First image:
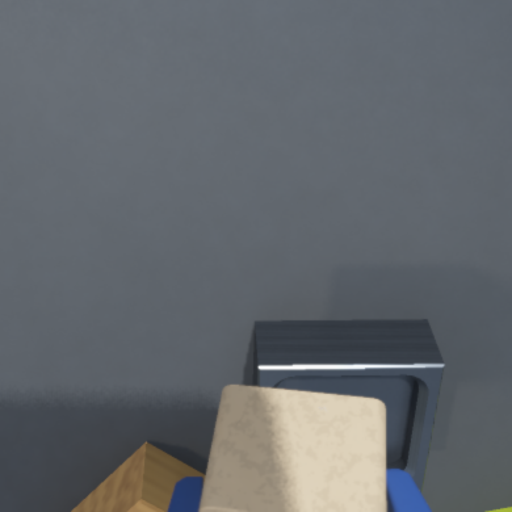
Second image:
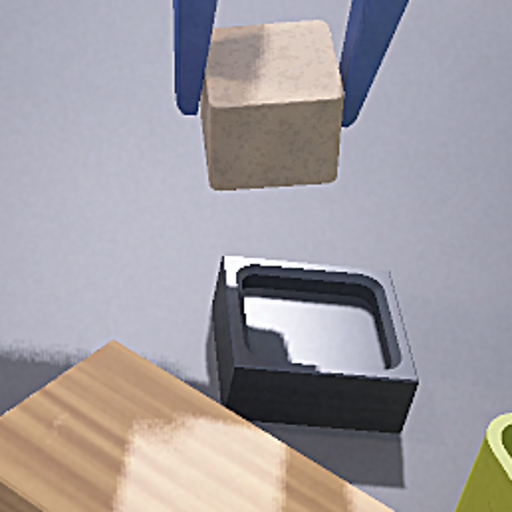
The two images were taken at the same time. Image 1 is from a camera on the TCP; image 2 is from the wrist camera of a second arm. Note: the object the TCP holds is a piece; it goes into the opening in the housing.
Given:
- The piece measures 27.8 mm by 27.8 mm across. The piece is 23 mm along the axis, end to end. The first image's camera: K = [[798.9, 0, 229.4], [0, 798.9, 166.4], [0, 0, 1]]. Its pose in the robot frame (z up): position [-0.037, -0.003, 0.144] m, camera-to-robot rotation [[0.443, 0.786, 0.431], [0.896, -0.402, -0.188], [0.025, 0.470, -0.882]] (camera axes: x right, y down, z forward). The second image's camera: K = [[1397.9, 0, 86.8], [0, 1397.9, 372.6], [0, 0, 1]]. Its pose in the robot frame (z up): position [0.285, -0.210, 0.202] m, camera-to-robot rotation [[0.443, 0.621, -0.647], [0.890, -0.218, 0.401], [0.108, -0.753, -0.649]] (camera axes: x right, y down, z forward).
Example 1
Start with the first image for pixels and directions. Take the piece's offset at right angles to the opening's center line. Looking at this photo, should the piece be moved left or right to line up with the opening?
It should be moved right.
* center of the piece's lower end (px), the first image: (301,440)
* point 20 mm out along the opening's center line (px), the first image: (360,510)
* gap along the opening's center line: 26 mm
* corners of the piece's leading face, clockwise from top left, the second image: (200,112), (320,103), (338,183), (210,192)
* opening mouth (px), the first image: (344,434)
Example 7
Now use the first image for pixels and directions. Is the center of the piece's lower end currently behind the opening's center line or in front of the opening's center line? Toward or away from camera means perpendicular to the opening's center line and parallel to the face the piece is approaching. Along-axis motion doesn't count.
in front
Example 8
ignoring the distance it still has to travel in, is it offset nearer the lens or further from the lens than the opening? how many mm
nearer the lens, 28 mm
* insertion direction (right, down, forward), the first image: [-0.03, -0.47, 0.88]
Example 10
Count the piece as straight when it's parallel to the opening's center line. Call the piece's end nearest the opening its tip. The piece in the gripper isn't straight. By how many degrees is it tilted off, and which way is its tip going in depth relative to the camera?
6°, tip toward the camera
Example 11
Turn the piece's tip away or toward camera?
away
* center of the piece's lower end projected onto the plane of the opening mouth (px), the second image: (246,241)
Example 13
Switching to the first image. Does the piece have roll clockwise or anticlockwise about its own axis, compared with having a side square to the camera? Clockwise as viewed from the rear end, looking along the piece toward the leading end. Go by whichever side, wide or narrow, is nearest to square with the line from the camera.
anticlockwise
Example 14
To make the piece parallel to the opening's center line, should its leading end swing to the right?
no
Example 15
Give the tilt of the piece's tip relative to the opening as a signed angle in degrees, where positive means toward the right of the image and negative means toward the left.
+11°
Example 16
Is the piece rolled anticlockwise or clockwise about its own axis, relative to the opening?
anticlockwise
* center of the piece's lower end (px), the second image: (267,146)
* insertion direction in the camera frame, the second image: [-0.11, 0.75, 0.65]
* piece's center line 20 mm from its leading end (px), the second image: (269,73)
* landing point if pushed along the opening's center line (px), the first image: (288,343)
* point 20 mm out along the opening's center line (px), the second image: (336,241)
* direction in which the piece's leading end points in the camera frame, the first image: [0.15, -0.58, 0.80]
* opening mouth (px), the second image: (316,315)
